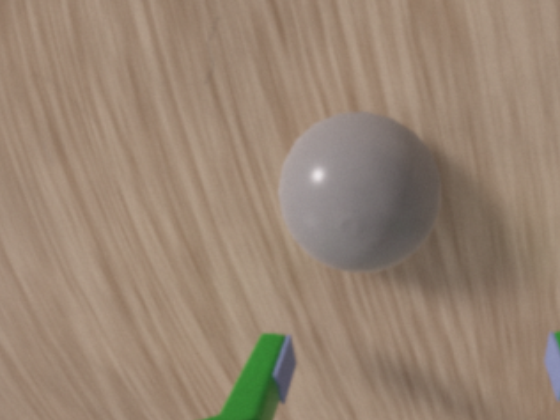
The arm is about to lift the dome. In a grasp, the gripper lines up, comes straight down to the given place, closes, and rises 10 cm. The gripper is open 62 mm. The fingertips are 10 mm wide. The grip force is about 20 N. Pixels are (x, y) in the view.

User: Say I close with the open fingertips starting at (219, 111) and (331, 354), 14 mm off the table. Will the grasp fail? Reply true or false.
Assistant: true
